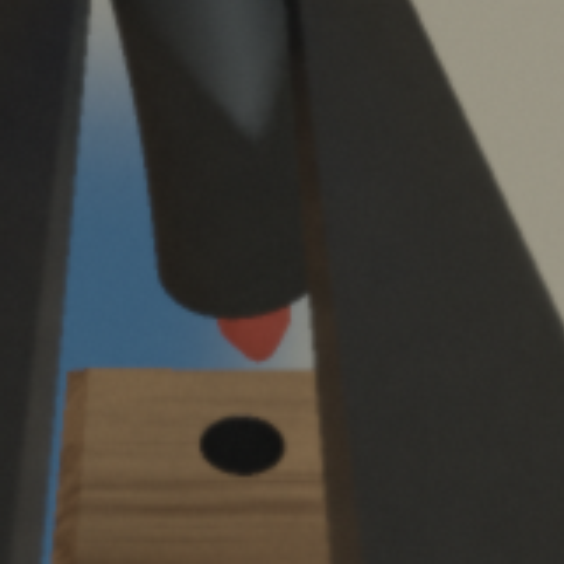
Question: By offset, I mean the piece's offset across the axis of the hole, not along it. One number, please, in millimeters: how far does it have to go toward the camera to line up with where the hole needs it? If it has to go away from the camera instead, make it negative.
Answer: +2.5 mm
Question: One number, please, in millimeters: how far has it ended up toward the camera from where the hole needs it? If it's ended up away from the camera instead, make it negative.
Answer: -2.5 mm
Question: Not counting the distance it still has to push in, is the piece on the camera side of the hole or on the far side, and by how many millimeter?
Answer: On the far side, 2.5 mm.
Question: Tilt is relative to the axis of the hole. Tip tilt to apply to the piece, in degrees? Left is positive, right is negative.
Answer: +8.7°
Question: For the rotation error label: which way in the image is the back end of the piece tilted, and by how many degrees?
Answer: Left, 8.7°
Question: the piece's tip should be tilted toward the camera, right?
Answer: yes
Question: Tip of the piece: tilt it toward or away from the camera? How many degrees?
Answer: Toward, 6.8°
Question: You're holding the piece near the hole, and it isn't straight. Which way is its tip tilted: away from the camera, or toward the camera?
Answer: away
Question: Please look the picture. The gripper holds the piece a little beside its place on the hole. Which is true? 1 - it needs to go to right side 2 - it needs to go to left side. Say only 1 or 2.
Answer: 2
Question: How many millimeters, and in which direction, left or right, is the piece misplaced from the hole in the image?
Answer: 1.0 mm, right
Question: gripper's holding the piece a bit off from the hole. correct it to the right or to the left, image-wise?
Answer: to the left
